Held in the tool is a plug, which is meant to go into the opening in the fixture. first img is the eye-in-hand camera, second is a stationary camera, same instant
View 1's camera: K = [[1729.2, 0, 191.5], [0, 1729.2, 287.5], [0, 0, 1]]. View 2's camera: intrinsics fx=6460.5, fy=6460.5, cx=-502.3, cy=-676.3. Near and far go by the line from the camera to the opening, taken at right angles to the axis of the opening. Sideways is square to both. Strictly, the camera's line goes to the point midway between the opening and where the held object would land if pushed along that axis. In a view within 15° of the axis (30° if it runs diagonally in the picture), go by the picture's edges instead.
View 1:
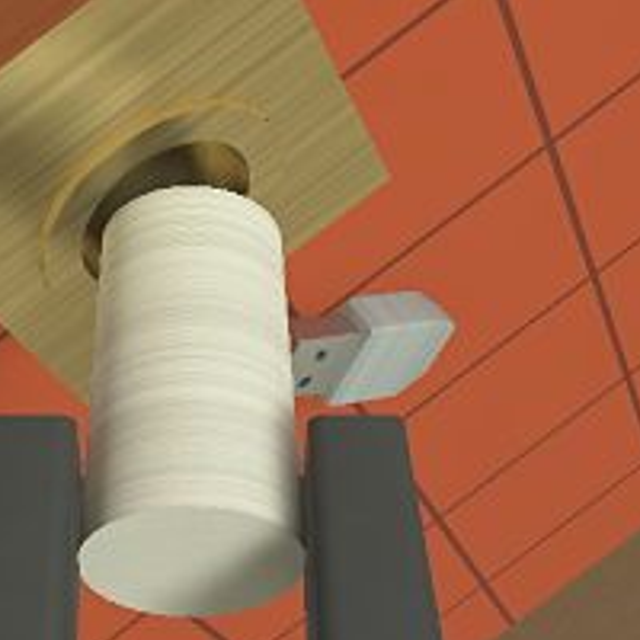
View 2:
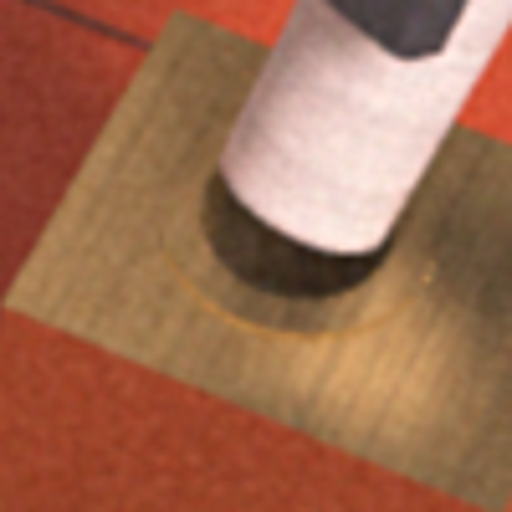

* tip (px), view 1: (191, 244)
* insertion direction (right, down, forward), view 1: [-0.50, -0.68, 0.54]
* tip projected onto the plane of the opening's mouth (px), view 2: (297, 222)
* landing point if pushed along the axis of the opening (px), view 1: (168, 214)
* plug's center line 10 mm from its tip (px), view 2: (353, 100)
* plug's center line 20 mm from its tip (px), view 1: (191, 446)
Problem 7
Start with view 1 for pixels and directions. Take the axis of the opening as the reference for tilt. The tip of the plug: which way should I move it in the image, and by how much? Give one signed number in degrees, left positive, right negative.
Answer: 28.0°
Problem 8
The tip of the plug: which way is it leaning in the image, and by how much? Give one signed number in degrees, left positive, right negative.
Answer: -28.0°
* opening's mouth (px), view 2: (297, 220)
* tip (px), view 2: (302, 194)
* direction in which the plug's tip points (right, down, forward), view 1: [0.00, -0.79, 0.61]
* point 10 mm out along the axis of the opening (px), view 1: (227, 295)
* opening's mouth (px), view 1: (167, 216)
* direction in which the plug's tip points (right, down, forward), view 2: [-0.38, 0.84, 0.38]
